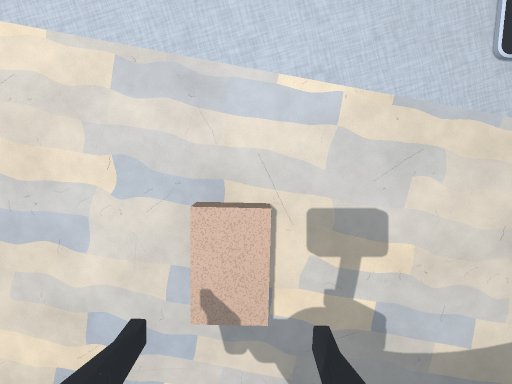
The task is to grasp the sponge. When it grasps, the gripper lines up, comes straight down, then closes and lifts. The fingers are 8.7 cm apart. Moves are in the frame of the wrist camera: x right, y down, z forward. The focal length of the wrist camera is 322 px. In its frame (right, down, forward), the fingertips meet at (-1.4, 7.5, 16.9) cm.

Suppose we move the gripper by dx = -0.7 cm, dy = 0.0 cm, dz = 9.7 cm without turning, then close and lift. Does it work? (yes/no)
no

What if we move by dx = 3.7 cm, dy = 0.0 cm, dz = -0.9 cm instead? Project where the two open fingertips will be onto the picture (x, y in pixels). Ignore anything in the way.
(214, 339) and (389, 345)

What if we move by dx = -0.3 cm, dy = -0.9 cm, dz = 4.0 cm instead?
(163, 290) and (296, 295)

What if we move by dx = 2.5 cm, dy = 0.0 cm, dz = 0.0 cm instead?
(194, 331) and (360, 337)

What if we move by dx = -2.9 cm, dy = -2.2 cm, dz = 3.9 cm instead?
(122, 271) and (257, 276)
